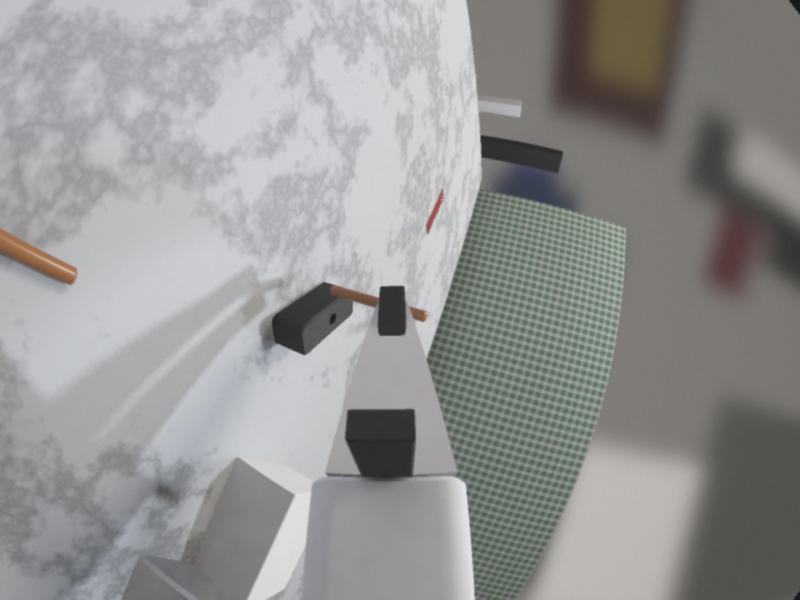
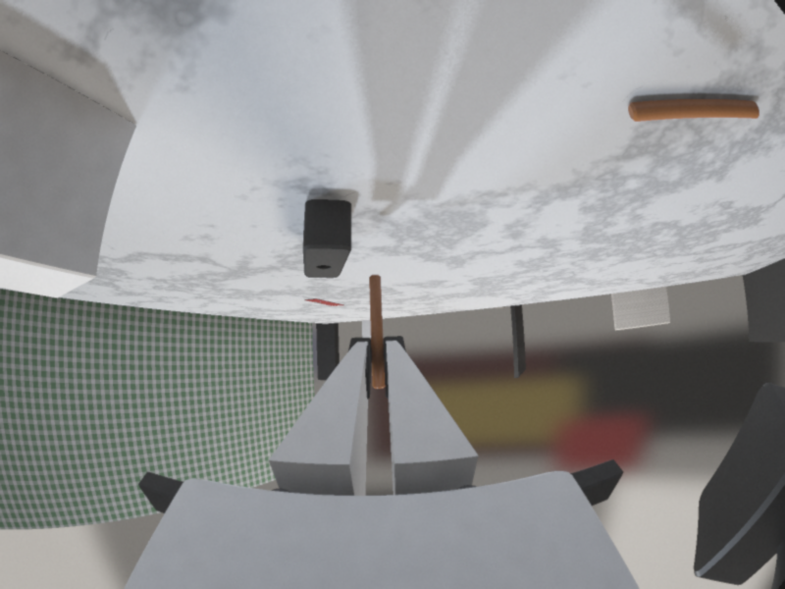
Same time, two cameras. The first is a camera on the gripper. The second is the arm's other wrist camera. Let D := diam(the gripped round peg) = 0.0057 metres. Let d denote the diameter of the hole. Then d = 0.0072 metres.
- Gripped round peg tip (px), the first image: (332, 289)
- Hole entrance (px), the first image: (333, 319)
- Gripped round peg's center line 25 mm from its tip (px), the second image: (376, 328)
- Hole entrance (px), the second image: (323, 267)
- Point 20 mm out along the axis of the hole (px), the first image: (362, 329)
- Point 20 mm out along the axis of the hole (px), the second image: (323, 308)
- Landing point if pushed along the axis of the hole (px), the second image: (374, 264)
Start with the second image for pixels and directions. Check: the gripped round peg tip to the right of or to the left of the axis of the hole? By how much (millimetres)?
24.4 mm right
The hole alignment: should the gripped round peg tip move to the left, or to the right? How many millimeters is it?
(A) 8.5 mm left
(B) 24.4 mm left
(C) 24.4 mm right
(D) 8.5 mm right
B
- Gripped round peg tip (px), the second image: (374, 275)
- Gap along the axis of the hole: 5.1 mm
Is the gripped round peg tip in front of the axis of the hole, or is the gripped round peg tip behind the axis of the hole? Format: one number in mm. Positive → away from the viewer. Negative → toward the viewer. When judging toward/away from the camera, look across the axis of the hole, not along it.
-3.2
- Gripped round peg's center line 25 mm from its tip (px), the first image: (374, 301)
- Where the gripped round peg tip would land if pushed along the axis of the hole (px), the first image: (325, 287)
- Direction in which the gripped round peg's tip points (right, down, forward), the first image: [-0.91, -0.26, 0.33]
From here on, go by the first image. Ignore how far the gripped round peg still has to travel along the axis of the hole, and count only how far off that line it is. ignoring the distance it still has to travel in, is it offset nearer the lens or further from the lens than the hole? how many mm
nearer the lens, 19.0 mm
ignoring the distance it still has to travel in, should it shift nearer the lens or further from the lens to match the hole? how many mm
further from the lens, 19.0 mm
